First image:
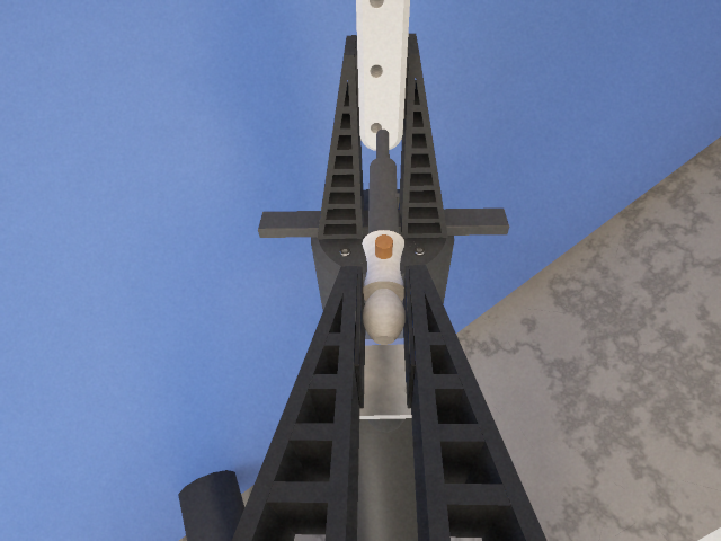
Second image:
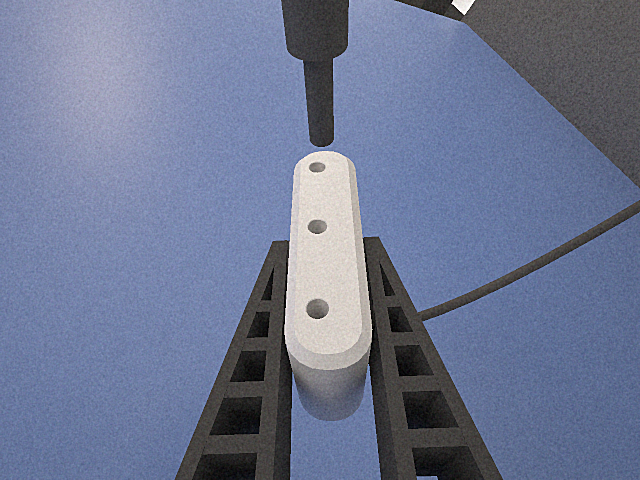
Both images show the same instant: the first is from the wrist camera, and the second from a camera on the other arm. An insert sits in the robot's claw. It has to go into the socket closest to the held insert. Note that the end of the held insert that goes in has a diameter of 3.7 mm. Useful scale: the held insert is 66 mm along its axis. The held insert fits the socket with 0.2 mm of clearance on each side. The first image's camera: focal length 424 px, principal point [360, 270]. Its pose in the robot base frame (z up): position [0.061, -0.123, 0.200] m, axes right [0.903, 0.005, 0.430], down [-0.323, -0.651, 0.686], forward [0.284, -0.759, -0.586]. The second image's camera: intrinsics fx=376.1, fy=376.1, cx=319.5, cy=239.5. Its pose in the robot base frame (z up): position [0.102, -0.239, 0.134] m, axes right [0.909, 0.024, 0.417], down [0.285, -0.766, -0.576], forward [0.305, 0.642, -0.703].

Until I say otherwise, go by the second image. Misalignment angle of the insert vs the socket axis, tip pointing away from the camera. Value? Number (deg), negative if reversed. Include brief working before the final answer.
Tip at [321, 139]
10 mm back along its center line: [318, 77]
If it were straight, that would be at [319, 73]
The difference has a component of 3.9 px towards the camera
At about 3.7 px/mm, that's 3.9 / 3.7 = 1.1 mm
Its back end leans asin(1.1 / 10) = 6° that way, so its tip points away from the camera
Final answer: 6
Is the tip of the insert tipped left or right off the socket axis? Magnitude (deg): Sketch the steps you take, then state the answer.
Tip at [321, 139]
10 mm back along its center line: [318, 77]
If it were straight, that would be at [319, 73]
The difference has a component of 0.6 px left
At about 7.76 px/mm, that's 0.6 / 7.76 = 0.1 mm
Its back end leans asin(0.1 / 10) = 1° that way, so its tip points right
Final answer: Right, 1 degree
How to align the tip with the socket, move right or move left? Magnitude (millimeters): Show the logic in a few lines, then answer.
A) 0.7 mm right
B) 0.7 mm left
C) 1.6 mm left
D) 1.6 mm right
Tip at [321, 139], socket at [317, 226]
Gap along the axis ≈ 26.3 mm
Pushed straight in, it lands at [326, 249]
Its miss has a component of 7.6 px right
Scale that way ≈ 4.79 px/mm
Offset = 7.6 / 4.79 = 1.6 mm
Final answer: C
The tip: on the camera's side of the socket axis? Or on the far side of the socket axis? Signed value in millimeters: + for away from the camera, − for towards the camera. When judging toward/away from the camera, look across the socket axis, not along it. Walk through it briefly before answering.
The second image: tip at [321, 139], socket at [317, 226]
The first image: tip at [382, 134], socket at [376, 71]
Let g be the gap along the axis, d the offset away from the second image's camera, and s the offset to the right in the second image
s ≈ 1.6 mm
In the second image it looks 13.0 mm out along the axis: 0.68 g + 0.74 d - 0.01 s = 13.0
In the first image it looks 16.5 mm out along the axis: 0.4 g - 0.92 d - 0.02 s = 16.5
Solving: g = 26.3 mm, d = -6.5 mm
Final answer: -6.5
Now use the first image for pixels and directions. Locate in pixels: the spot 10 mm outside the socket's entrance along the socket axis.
[376, 86]
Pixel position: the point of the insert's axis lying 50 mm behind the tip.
[383, 276]
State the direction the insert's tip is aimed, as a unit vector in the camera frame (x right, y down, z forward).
[0.03, -0.82, 0.57]
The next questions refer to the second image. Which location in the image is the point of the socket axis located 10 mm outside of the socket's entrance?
[315, 191]
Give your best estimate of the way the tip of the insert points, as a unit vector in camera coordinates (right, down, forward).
[0.04, 0.56, 0.82]
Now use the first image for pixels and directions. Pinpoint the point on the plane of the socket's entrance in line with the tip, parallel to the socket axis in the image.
[381, 91]
